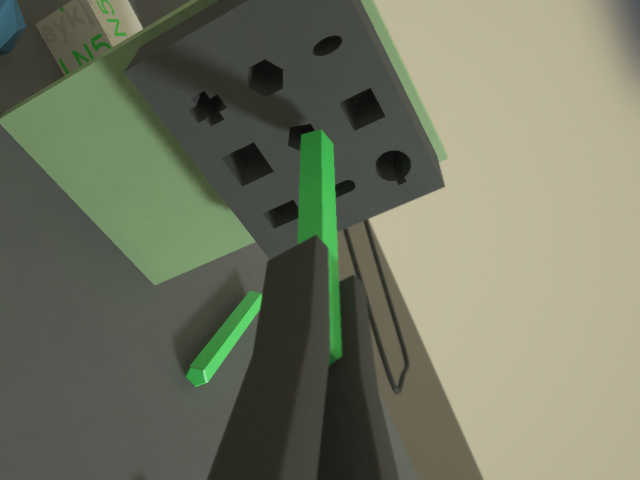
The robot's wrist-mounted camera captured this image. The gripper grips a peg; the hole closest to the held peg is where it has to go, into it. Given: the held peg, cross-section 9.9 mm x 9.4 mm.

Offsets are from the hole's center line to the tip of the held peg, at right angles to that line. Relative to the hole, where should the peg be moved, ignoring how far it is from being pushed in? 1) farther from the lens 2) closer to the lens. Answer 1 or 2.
1
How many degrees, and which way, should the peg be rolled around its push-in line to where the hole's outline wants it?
7° clockwise.
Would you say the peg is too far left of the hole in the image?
No
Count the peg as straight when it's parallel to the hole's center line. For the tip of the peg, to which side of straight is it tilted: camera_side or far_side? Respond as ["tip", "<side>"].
["tip", "camera_side"]
